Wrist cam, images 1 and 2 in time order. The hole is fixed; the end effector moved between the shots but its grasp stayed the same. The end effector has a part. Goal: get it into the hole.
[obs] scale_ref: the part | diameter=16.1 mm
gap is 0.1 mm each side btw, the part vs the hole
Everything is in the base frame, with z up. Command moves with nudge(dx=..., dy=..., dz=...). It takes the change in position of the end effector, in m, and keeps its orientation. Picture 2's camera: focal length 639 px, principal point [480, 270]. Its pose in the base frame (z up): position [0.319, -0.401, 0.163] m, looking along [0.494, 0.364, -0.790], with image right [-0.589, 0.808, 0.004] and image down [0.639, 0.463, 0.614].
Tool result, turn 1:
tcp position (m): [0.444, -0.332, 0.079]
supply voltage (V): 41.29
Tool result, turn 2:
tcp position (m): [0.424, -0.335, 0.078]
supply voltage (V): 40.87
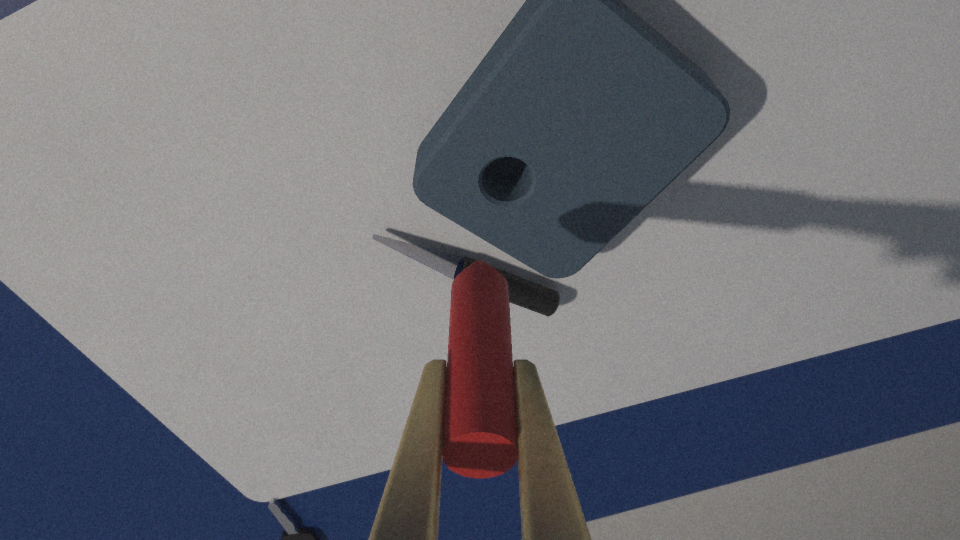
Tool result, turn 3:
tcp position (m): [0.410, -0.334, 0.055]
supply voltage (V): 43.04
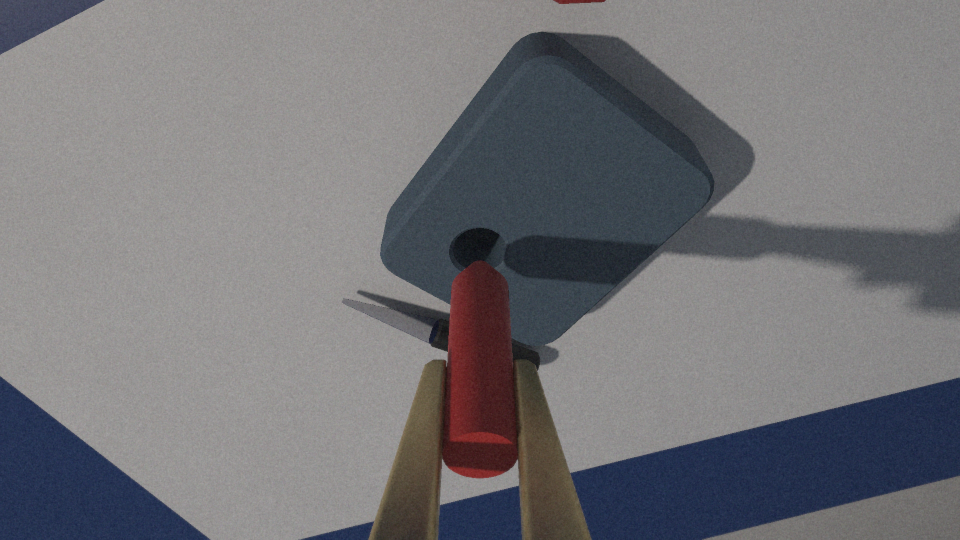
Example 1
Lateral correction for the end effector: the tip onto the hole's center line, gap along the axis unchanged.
nudge(dx=0.000, dy=0.000, dz=0.000)

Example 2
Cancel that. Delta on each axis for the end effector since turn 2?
[-0.014, 0.001, -0.023]
